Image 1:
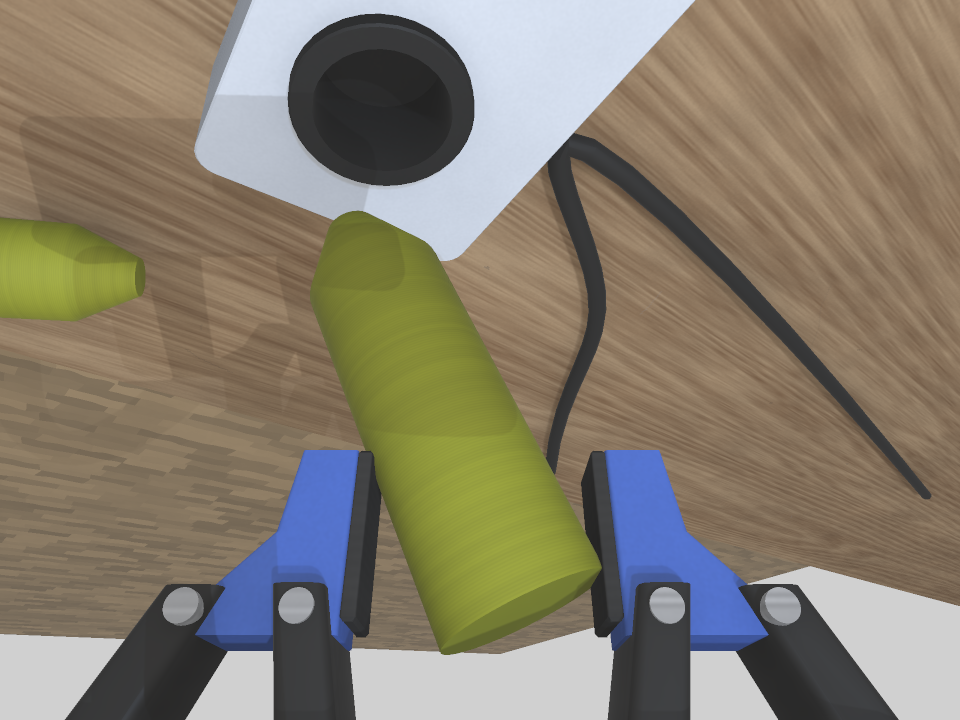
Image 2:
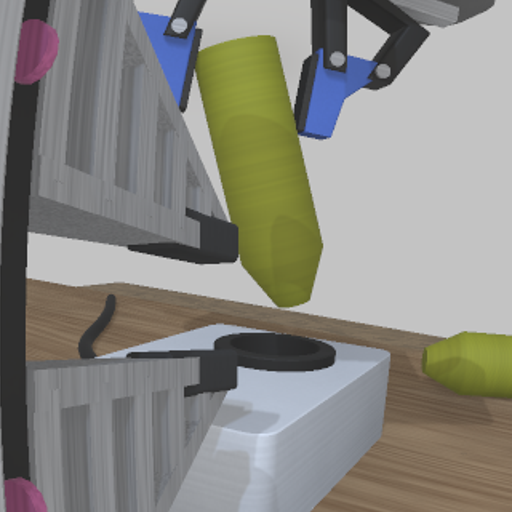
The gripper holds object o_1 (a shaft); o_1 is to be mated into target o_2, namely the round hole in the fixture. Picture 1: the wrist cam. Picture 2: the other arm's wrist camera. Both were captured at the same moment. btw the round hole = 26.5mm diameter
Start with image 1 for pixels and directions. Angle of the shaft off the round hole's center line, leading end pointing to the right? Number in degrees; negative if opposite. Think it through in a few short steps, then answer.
Leading end at x=352, y=230
50 mm back along its center line: x=441, y=427
If it were straight, that would be at x=349, y=447
The difference has a component of 91.9 px to the right
At about 6.0 px/mm, that's 91.9 / 6.0 = 15.3 mm
Its back end leans asin(15.3 / 50) = 18° that way, so its leading end points to the left
Final answer: -18
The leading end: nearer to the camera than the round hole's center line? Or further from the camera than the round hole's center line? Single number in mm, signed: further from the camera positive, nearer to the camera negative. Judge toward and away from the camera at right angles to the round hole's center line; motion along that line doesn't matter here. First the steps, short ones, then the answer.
Image 1: leading end at x=352, y=230, round hole at x=383, y=115
Image 2: leading end at x=293, y=303, round hole at x=275, y=344
Let g be the gap along the axis, d the offset away from image 1's camera, and s the offset to the right in image 1
s ≈ -6.2 mm
In image 1 it looks 22.7 mm out along the axis: 0.58 g + 0.81 d + 0.03 s = 22.7
In image 2 it looks 13.6 mm out along the axis: 0.98 g + 0.21 d - 0.01 s = 13.6
Solving: g = 9.2 mm, d = 21.7 mm
Final answer: 21.7
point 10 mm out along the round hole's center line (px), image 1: x=384, y=149
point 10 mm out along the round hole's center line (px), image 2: x=277, y=310
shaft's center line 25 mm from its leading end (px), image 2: x=275, y=226
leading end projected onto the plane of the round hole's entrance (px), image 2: x=291, y=331
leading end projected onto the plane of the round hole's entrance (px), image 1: x=352, y=200
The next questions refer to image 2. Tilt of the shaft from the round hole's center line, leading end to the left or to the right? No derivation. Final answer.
right
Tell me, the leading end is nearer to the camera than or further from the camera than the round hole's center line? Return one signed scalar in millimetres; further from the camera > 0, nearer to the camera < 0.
22.0
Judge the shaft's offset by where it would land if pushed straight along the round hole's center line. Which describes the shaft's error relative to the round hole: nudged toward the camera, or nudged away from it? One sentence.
It's nudged away from the camera.
